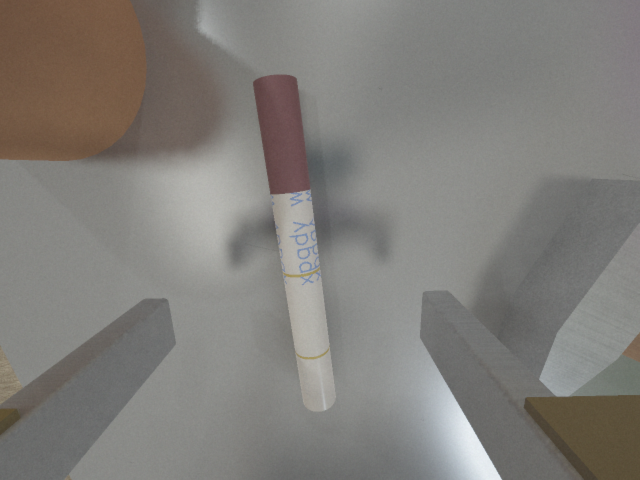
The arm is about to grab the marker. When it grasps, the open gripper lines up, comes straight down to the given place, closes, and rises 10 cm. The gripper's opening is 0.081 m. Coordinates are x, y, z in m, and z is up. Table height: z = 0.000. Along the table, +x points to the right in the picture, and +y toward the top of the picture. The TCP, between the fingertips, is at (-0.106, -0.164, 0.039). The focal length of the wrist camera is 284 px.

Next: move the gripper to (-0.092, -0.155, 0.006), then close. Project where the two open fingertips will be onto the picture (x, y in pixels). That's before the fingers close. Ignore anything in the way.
(240, 263) and (428, 257)

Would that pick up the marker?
Yes
